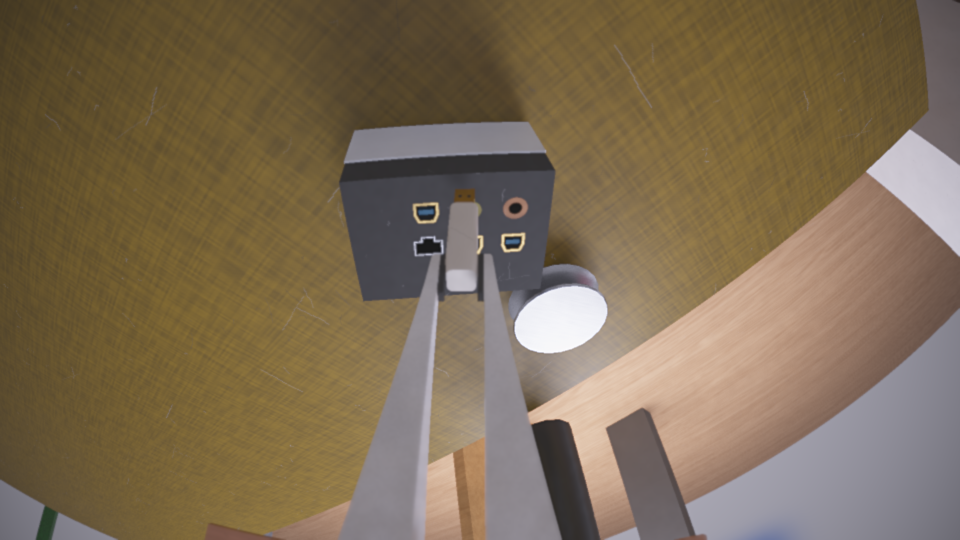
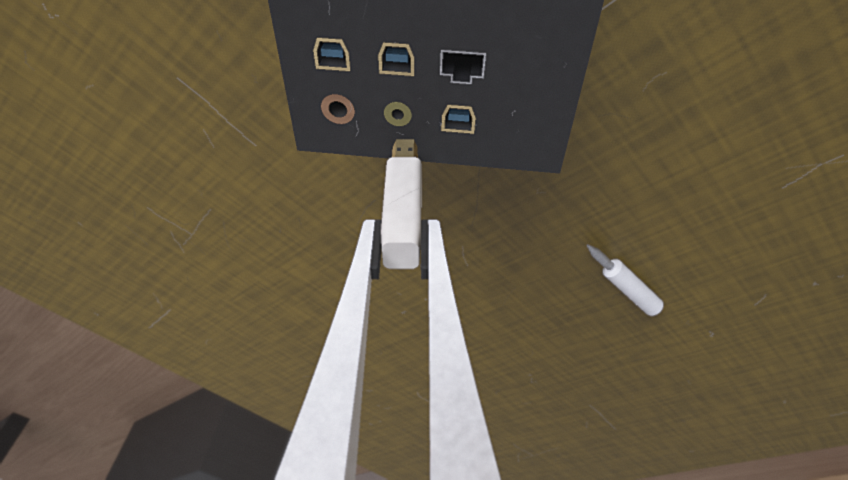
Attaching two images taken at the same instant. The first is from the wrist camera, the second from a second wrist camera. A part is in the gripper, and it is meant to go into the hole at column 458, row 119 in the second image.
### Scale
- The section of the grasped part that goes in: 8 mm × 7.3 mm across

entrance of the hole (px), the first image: [426, 213]
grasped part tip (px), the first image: [465, 195]
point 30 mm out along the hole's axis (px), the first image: [428, 256]
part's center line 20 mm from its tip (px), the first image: [463, 225]
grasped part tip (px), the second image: [405, 148]
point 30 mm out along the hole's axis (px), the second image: [450, 181]
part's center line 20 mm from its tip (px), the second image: [403, 186]
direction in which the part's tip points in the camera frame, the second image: [0.00, -0.69, 0.73]
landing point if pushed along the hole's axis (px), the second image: [407, 140]
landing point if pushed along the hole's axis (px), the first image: [464, 190]

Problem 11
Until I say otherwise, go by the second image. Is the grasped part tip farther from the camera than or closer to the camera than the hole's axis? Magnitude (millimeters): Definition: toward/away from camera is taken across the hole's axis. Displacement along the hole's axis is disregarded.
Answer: 12 mm farther

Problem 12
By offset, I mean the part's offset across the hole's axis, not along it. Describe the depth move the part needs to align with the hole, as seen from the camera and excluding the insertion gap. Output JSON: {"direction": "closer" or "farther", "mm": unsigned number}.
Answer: {"direction": "closer", "mm": 12}

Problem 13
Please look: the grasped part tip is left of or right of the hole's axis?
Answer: left

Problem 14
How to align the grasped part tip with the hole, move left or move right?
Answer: right

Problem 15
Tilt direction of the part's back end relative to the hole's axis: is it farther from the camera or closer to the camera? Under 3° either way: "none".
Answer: closer

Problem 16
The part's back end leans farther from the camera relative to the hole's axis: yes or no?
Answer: no

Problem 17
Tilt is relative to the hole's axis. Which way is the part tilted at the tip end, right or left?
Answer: Left

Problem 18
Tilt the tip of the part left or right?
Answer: Right
